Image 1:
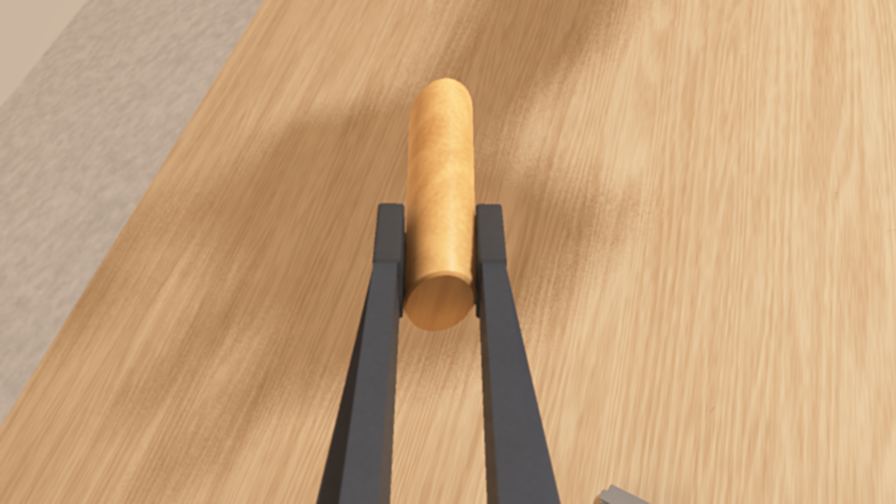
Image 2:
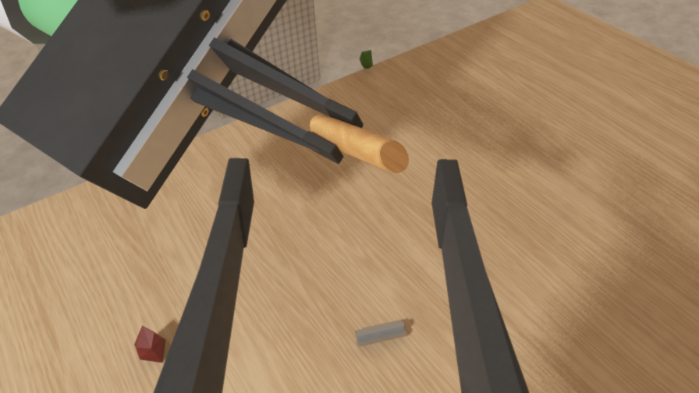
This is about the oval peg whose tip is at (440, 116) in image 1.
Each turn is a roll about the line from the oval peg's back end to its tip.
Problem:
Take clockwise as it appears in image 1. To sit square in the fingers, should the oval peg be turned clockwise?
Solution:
no
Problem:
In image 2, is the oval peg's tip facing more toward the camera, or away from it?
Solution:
toward
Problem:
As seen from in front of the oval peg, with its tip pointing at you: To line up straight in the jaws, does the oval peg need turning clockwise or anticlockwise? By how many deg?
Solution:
clockwise, 8°
